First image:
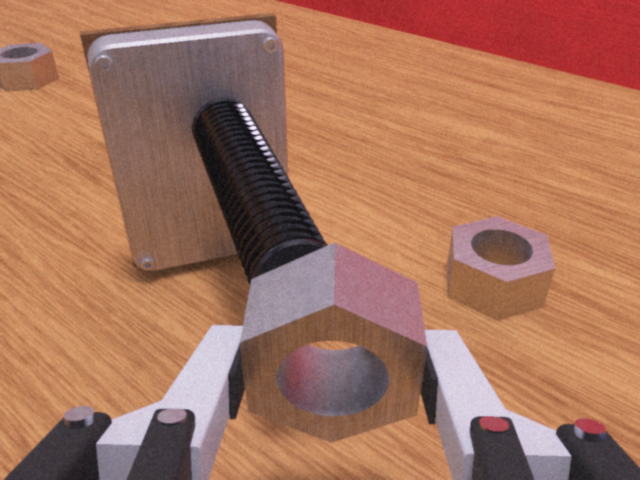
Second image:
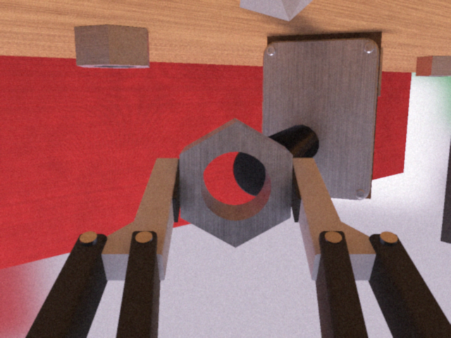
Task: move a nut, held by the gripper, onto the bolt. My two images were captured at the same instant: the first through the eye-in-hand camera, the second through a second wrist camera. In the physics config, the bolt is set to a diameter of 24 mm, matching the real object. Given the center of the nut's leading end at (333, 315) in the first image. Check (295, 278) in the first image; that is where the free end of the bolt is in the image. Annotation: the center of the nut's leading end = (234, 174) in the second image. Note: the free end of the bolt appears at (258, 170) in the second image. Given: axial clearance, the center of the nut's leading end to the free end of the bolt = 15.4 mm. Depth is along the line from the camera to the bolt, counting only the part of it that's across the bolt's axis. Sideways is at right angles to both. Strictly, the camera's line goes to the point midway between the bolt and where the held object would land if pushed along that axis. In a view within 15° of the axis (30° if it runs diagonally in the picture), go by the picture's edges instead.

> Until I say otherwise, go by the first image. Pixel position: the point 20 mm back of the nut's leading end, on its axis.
(332, 379)
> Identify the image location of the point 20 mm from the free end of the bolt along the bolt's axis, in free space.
(319, 330)
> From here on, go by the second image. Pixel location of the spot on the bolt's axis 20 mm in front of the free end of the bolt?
(243, 180)
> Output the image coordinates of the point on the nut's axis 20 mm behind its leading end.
(235, 186)
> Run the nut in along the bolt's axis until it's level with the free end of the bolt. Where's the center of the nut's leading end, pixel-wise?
(246, 168)
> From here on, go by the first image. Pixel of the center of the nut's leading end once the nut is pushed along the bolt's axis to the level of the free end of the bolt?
(313, 276)
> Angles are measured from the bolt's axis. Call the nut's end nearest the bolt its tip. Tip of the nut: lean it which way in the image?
Left
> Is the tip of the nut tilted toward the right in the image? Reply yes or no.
yes
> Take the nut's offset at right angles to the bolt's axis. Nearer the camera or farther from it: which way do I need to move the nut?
Nearer the camera.
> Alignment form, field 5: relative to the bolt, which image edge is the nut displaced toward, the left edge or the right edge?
Right edge
